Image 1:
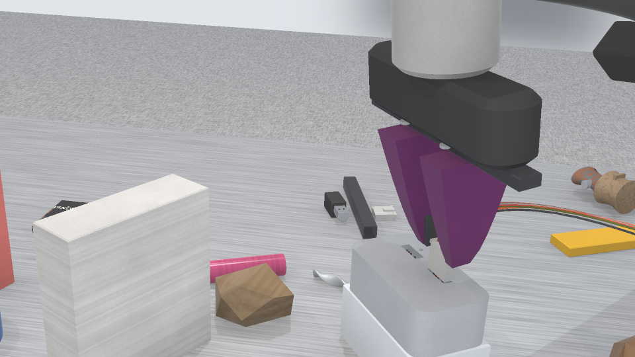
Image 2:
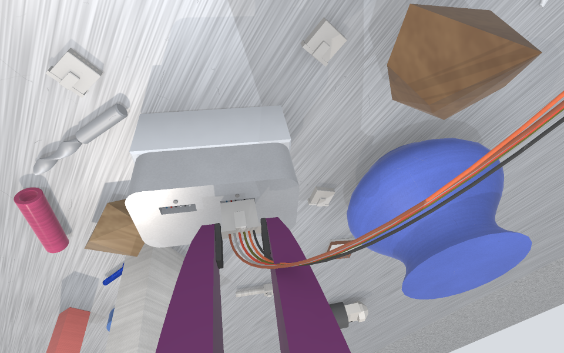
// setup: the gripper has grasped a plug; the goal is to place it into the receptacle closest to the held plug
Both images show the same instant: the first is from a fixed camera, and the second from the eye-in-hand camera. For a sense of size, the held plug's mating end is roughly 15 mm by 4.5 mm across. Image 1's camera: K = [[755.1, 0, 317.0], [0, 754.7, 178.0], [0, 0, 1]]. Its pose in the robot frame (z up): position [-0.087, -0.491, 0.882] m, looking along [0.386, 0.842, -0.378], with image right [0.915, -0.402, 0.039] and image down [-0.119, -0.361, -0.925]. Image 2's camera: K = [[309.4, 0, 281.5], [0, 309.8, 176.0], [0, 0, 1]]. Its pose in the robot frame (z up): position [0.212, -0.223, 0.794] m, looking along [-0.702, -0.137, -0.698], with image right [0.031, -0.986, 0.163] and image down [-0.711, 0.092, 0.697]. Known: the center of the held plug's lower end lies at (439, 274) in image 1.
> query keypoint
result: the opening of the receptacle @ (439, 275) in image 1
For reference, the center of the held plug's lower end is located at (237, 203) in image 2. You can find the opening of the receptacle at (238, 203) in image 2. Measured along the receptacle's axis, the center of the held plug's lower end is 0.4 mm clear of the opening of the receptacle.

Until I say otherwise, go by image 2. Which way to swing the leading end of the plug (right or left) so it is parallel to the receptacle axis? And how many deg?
right, 2°
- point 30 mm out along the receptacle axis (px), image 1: (445, 219)
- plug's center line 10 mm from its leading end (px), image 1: (441, 256)
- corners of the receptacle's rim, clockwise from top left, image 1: (426, 268), (435, 267), (452, 281), (443, 283)
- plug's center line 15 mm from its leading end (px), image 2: (241, 230)
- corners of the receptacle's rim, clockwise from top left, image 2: (220, 201), (254, 197), (255, 204), (221, 208)
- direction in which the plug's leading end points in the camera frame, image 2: [-0.20, -0.69, 0.69]
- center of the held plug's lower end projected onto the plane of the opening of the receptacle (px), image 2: (237, 203)
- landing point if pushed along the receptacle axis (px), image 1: (439, 275)

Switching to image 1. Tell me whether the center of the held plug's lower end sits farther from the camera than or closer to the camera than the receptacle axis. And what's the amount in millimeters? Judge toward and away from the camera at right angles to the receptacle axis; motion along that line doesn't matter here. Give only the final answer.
0 mm
